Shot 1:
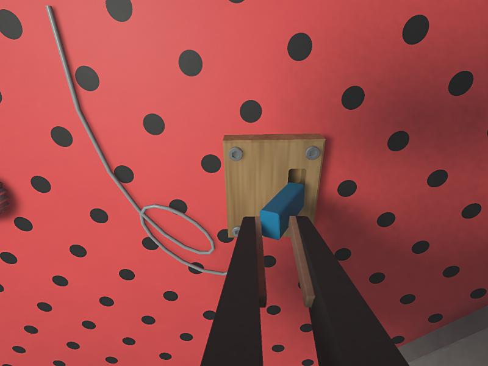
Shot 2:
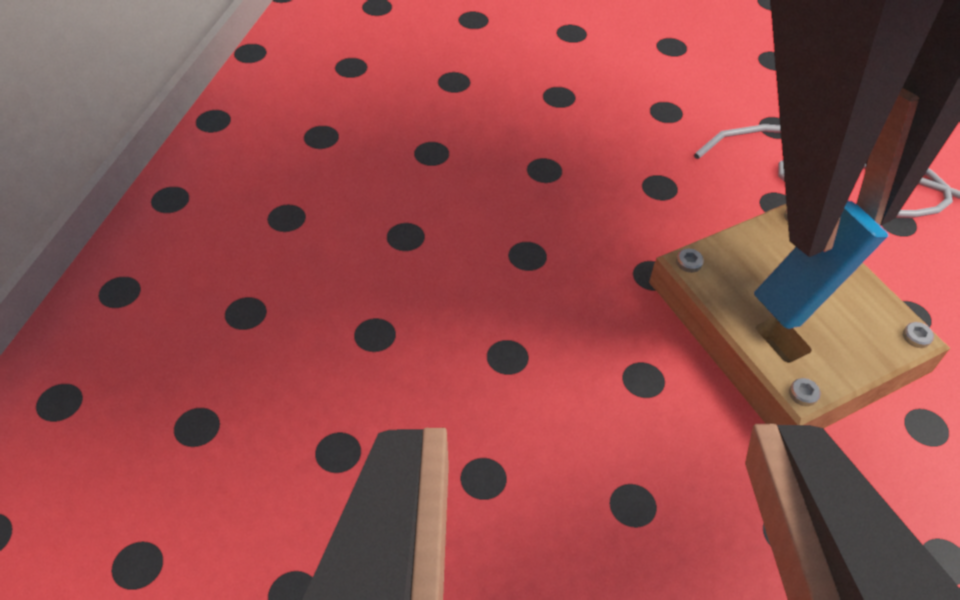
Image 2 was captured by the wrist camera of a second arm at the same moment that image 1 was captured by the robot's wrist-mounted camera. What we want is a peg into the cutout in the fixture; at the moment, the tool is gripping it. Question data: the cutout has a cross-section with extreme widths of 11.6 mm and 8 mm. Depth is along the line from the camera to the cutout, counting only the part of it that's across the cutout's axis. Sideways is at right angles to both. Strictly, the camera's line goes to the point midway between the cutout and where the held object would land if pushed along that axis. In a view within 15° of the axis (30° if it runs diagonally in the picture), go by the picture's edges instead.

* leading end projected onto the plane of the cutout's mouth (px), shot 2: [771, 321]

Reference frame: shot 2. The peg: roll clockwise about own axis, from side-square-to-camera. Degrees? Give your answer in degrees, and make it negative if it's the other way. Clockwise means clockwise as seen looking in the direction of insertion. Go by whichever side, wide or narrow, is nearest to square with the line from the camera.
17

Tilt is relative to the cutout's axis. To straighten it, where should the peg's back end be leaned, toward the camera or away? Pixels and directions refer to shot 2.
It should be leaned toward the camera.

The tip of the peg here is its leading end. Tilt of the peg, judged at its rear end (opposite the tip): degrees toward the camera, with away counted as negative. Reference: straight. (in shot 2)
-27°

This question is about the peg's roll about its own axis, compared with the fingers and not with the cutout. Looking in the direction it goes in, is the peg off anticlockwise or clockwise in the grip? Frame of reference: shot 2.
anticlockwise

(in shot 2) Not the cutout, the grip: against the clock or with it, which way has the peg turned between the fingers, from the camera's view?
against
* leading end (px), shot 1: [296, 194]
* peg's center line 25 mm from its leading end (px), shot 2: [854, 227]
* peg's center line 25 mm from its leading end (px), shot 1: [272, 221]
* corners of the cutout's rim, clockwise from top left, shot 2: [753, 326], [780, 313], [814, 351], [786, 364]
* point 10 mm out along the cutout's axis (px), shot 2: [797, 311]
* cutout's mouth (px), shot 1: [296, 180]

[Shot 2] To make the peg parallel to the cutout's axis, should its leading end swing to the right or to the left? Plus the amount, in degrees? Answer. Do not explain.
right, 16°

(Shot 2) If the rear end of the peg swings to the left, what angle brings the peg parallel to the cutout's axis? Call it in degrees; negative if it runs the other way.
16

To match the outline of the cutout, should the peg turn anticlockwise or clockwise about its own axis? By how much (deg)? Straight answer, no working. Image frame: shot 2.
clockwise, 5°

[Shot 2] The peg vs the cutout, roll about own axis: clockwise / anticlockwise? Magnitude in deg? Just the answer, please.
anticlockwise, 5°
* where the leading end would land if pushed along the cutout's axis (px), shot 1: [294, 190]
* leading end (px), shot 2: [776, 310]
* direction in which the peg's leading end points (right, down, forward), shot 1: [0.52, -0.37, 0.77]

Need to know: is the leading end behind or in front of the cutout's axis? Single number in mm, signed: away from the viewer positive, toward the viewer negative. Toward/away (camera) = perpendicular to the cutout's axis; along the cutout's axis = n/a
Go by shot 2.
3.2
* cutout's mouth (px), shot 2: [783, 338]

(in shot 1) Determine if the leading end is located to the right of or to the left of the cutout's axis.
left
